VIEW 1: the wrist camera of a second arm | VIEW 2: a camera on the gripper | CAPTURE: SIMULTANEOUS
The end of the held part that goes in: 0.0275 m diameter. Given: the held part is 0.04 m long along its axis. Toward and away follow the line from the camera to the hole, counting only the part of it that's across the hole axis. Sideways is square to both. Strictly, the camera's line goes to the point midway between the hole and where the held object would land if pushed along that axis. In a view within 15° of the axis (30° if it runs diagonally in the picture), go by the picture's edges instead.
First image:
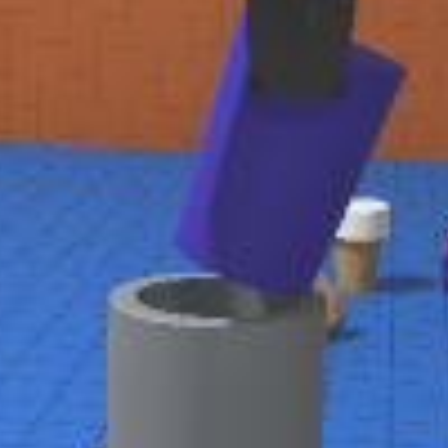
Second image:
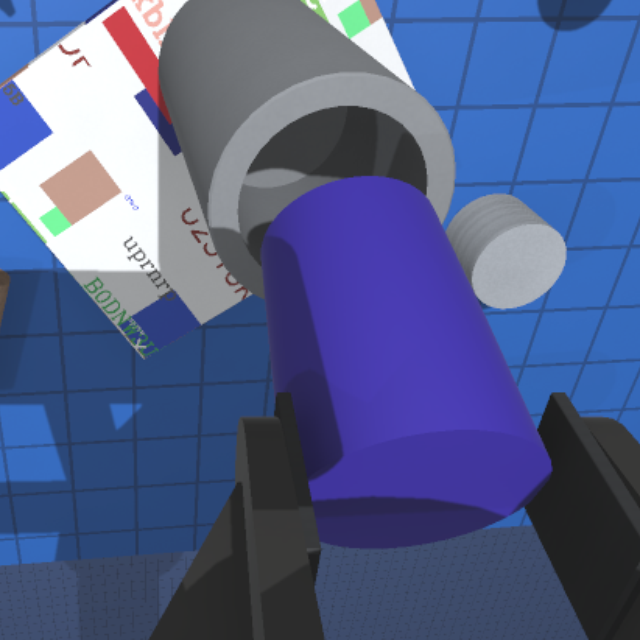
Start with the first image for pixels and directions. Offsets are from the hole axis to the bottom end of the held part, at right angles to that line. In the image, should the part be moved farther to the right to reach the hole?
No
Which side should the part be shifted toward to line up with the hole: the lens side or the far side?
the lens side
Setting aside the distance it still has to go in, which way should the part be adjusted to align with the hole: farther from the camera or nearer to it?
Nearer
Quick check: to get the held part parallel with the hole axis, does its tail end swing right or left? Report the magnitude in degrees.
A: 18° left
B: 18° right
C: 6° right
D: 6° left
A
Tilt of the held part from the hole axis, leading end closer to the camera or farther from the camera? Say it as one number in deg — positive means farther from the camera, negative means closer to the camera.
5
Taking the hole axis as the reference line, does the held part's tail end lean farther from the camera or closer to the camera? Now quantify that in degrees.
Closer, 5°
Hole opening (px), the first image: (218, 296)
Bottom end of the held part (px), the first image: (242, 262)
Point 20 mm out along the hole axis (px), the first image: (220, 180)
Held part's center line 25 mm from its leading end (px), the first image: (292, 126)
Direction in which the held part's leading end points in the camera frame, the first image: [-0.33, 0.91, 0.24]
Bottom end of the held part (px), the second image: (347, 244)
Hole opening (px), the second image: (332, 202)
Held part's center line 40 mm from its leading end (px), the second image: (415, 495)
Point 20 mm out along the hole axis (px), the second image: (376, 266)
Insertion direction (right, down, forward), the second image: [-0.11, -0.57, 0.81]
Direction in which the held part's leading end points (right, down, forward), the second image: [-0.06, -0.80, 0.60]
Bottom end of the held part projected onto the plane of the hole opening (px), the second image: (336, 226)
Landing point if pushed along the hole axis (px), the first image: (241, 296)
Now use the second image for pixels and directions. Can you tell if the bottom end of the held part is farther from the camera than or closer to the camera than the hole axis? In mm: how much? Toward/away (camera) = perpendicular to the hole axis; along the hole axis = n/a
Farther, 3.8 mm
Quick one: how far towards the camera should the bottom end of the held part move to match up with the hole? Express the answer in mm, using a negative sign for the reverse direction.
3.8
